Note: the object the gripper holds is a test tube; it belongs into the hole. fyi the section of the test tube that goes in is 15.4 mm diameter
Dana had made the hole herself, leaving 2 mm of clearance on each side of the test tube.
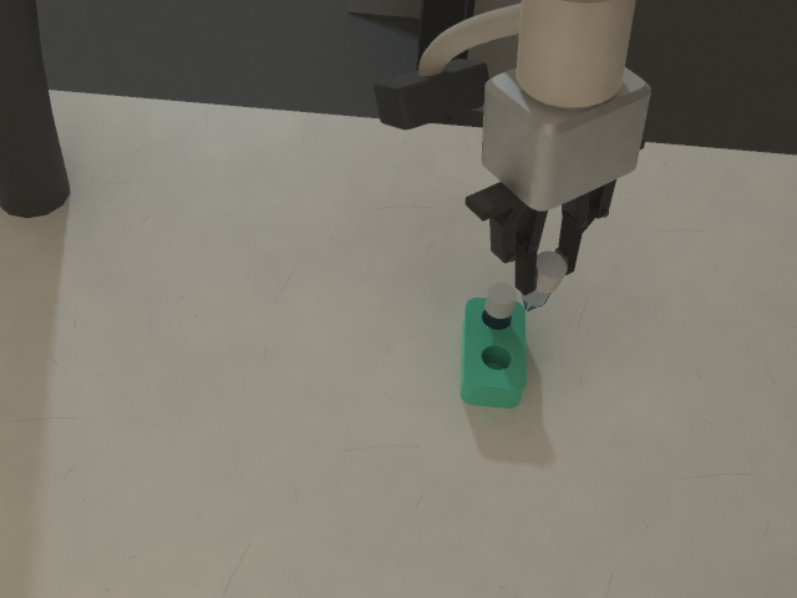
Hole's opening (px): [496, 357]
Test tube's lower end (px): [527, 308]
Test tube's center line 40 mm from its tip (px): [548, 270]
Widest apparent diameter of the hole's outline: 30 px
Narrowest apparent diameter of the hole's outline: 24 px
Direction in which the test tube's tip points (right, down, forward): [-0.18, 0.54, 0.82]
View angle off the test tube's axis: 37.3°
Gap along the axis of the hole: 6.4 cm
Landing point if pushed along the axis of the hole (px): [511, 371]
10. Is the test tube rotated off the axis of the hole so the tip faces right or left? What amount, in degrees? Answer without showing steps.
Left, 8.2°
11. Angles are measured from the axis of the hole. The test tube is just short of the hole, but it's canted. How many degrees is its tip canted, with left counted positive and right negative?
+8.2°
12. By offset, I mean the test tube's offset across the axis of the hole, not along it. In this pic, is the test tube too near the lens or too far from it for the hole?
Too near
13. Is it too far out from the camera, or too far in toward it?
Too far in toward the camera, 8 mm.
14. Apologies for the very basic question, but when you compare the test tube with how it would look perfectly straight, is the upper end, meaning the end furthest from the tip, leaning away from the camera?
No
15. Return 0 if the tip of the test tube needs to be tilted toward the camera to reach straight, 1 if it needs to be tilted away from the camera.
0
